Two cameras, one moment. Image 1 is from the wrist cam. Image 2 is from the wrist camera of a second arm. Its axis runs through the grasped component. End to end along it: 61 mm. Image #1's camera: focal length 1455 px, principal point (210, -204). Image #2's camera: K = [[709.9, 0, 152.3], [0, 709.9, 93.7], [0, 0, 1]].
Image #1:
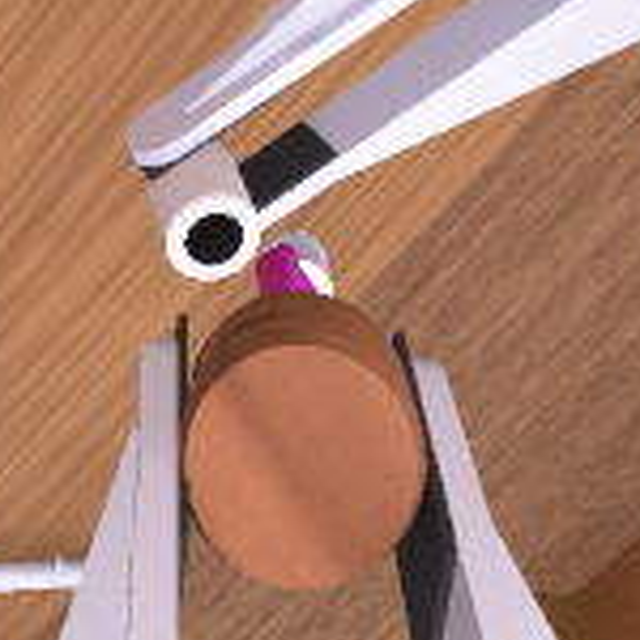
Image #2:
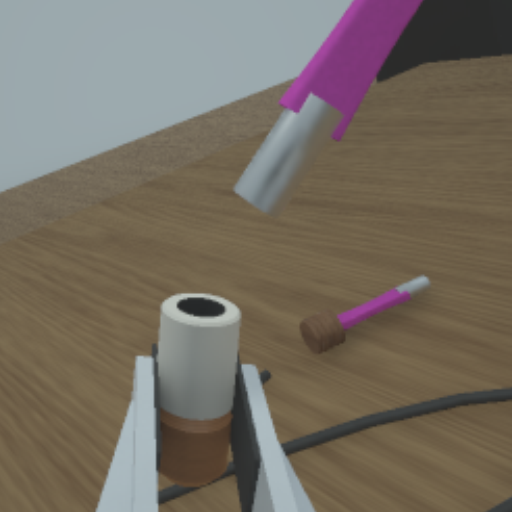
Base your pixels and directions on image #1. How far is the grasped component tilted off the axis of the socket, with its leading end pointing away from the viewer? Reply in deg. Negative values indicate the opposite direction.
28

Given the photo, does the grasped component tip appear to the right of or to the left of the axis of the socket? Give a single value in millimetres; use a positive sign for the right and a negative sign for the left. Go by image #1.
6.9

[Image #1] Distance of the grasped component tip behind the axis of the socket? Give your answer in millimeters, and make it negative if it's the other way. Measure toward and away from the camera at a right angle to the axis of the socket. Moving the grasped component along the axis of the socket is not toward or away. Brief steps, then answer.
Image #1: leading end at (295, 264), socket at (214, 239)
Image #2: leading end at (255, 204), socket at (201, 307)
Let g be the gap along the axis, d the offset away from image #1's camera, and s the offset to the right in image #1
s ≈ 6.9 mm
In image #1 it looks 5.2 mm out along the axis: 0.59 g + 0.81 d - 0.03 s = 5.2
In image #2 it looks 13.1 mm out along the axis: 0.93 g - 0.37 s = 13.1
Solving: g = 16.8 mm, d = -5.6 mm
Final answer: -5.6

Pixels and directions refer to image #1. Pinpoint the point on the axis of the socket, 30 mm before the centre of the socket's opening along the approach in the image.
(282, 424)

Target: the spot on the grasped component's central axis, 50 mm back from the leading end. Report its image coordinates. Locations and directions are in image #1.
(299, 410)

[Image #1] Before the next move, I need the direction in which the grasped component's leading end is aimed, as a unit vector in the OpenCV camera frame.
[0.05, 0.12, 0.99]

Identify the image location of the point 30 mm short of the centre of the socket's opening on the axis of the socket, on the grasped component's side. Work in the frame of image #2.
(219, 92)

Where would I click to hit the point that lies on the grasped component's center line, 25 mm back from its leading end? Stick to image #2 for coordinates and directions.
(364, 36)

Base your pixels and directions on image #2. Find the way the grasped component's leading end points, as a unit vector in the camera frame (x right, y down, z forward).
[-0.54, 0.84, 0.03]

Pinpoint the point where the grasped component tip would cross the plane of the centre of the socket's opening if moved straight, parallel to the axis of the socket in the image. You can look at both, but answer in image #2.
(243, 332)

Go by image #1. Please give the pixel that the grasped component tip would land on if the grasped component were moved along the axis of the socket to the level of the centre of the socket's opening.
(255, 175)

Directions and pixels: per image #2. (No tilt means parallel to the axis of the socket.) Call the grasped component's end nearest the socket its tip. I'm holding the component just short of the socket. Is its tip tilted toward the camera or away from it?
Toward the camera.
